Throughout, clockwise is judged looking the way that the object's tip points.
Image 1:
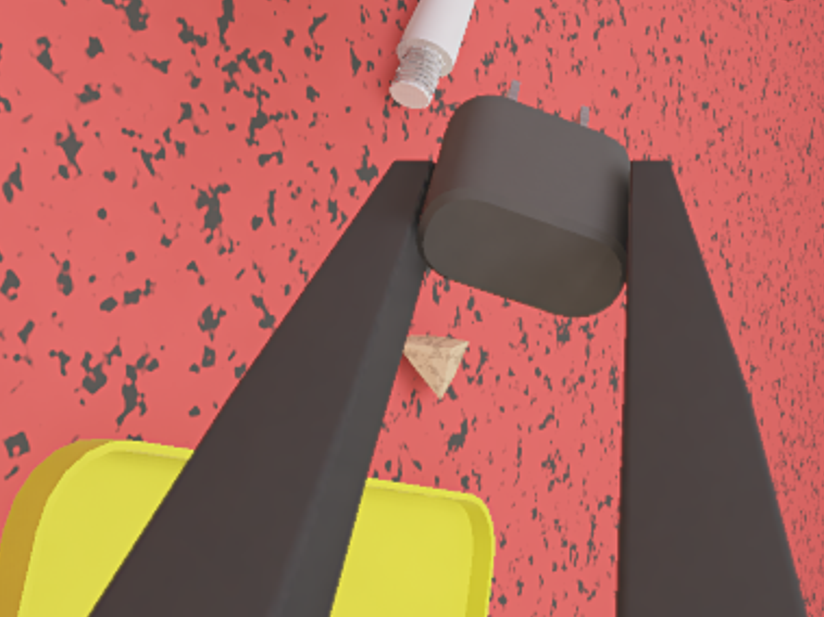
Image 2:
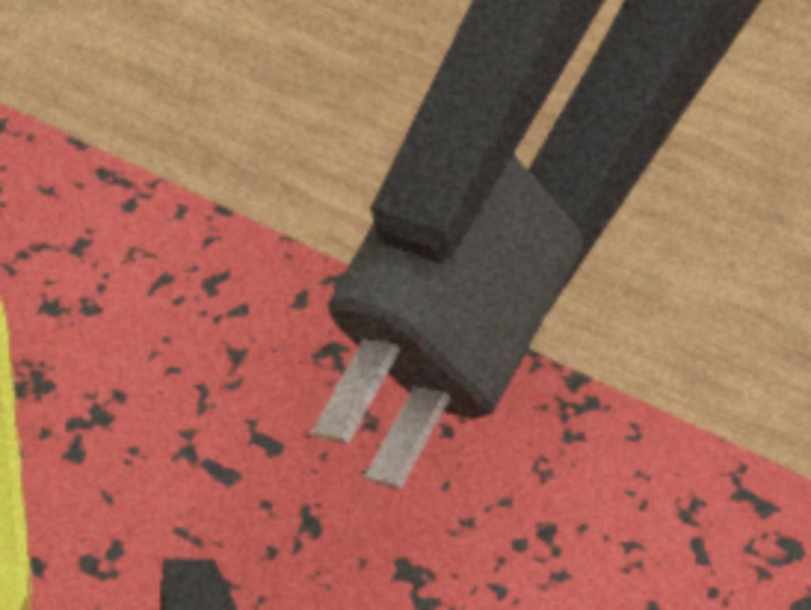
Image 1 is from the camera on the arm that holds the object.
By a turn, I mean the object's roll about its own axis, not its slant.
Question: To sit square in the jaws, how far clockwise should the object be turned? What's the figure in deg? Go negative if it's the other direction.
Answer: -23
